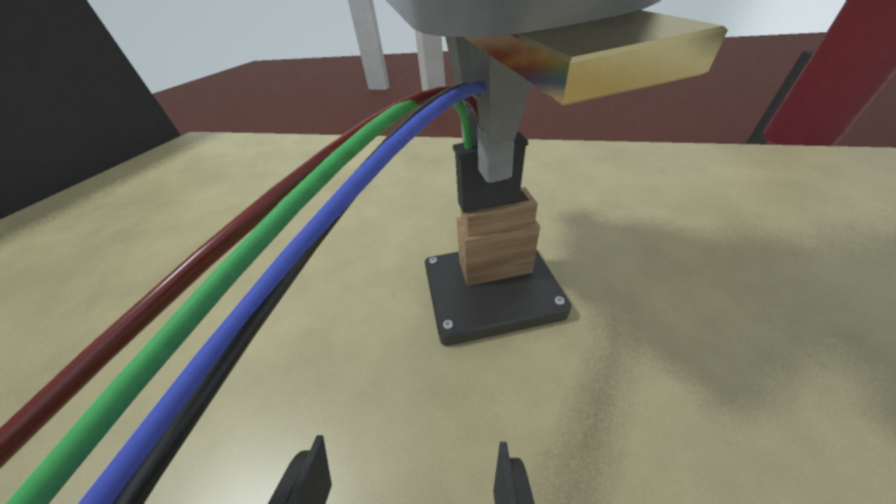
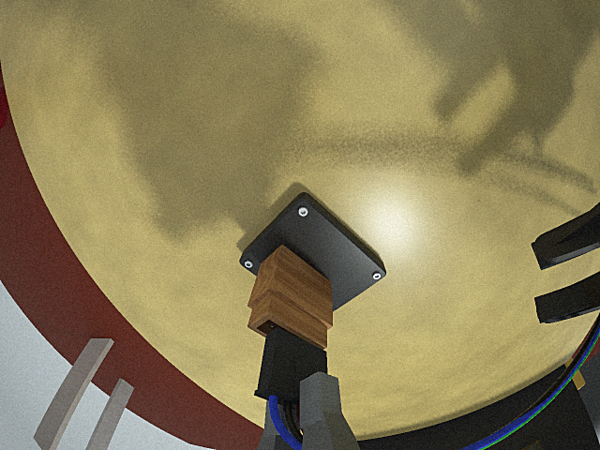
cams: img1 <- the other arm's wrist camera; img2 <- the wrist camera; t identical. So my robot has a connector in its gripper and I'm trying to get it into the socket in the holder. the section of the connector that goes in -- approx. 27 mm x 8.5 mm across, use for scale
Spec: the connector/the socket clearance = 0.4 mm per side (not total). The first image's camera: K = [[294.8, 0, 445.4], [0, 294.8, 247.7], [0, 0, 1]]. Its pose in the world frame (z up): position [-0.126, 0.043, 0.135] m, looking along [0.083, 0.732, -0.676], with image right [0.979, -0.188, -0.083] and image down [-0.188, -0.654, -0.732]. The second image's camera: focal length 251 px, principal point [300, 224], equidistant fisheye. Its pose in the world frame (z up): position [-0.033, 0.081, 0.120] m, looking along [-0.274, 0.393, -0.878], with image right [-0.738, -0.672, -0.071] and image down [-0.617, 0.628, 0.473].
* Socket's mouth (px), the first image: [497, 200]
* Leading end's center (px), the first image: [488, 202]
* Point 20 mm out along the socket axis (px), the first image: [499, 160]
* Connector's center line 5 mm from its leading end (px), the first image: [488, 193]
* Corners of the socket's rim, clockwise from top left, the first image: [466, 200], [522, 190], [529, 200], [471, 211]
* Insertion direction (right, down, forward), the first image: [0.08, 0.73, 0.68]
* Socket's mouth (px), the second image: [288, 339]
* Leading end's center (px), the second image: [297, 343]
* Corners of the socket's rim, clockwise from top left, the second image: [255, 328], [269, 319], [318, 348], [304, 355]
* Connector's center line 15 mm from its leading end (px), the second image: [295, 372]
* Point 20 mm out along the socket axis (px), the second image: [282, 379]
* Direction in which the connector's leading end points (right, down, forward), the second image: [0.03, -0.44, 0.90]
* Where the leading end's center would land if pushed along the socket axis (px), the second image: [297, 343]
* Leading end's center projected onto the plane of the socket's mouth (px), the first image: [488, 202]
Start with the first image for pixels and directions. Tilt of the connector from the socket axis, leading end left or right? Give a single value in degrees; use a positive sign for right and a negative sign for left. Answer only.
-0.7
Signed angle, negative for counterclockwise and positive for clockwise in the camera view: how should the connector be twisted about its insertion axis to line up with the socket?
3.4°
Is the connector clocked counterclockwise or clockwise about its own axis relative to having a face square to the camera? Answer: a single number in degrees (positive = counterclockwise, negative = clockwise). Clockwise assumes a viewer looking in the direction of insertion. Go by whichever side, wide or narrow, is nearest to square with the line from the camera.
21.3
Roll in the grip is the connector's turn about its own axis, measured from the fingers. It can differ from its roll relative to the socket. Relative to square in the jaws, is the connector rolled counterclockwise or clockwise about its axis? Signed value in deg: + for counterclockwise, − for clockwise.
-0.1
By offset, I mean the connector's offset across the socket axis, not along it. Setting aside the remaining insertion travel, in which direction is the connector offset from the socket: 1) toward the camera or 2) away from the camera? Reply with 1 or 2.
1
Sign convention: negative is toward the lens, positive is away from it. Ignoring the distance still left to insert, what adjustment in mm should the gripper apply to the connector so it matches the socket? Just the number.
2.1
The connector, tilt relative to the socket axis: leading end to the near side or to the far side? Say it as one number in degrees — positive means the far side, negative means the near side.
2.8
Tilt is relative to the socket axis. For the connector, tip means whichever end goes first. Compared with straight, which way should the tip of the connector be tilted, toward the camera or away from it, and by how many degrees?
Toward the camera, 2.8°
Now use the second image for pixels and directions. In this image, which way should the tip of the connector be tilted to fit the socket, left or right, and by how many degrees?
Right, 1.9 degrees
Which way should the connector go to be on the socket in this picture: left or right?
left
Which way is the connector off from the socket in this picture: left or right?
right
